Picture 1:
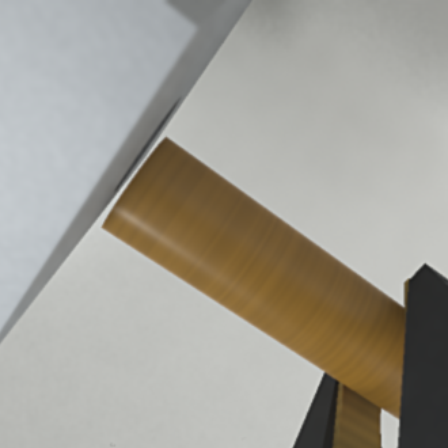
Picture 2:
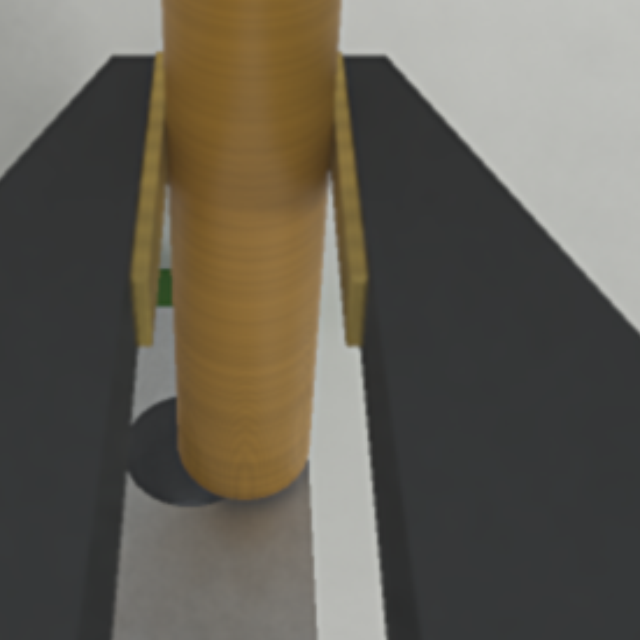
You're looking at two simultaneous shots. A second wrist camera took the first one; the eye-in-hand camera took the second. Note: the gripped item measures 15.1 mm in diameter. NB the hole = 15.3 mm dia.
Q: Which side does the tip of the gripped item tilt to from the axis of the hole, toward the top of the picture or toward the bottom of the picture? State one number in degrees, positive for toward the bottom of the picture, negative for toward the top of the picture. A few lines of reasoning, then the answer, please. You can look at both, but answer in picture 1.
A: Tip at (134, 182)
30 mm back along its center line: (315, 305)
If it were straight, that would be at (313, 303)
The difference has a component of 0.7 px toward the bottom of the picture
At about 6.7 px/mm, that's 0.7 / 6.7 = 0.1 mm
Its rear end leans asin(0.1 / 30) = 0° that way
=> 0
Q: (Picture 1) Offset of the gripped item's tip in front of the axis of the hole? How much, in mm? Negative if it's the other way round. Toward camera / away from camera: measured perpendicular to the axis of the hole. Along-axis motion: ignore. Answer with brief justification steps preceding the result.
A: Picture 1: tip at (134, 182), hole at (148, 144)
Picture 2: tip at (244, 440), hole at (190, 448)
Let g be the gap along the axis, d the offset away from picture 1's camera, and s the offset downward in picture 1
s ≈ 5.2 mm
In picture 1 it looks 1.3 mm out along the axis: 1.0 g + 0.03 d = 1.3
In picture 2 it looks 0.8 mm out along the axis: 0.61 g + 0.68 d - 0.42 s = 0.8
Solving: g = 1.2 mm, d = 3.3 mm
=> -3.3
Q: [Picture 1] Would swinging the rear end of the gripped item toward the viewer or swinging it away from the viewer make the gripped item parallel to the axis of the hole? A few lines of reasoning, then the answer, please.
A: If it were straight, the gripped item would be seen about 89° from end-on
It's seen about 87° from end-on
Its rear end leans 89 - 87 = 2° toward the viewer, so its tip points away from the viewer
=> Away
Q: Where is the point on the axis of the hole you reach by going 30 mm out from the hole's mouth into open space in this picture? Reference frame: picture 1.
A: (332, 273)
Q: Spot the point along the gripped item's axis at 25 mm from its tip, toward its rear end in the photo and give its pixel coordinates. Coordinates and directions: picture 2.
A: (246, 289)
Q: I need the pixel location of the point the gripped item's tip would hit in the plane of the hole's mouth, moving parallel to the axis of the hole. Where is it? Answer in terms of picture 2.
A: (243, 447)
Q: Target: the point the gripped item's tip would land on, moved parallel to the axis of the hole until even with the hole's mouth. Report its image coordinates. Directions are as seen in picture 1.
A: (126, 176)
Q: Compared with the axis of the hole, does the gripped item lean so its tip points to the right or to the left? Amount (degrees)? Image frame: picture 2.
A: 1° right
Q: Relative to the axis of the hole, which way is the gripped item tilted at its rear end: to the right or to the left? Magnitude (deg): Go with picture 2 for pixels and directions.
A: 1° left
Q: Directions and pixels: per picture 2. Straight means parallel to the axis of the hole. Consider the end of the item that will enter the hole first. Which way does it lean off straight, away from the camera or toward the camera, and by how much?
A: Away from the camera, 2°
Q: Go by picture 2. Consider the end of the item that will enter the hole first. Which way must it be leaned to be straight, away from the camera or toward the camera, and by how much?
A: Toward the camera, 2°
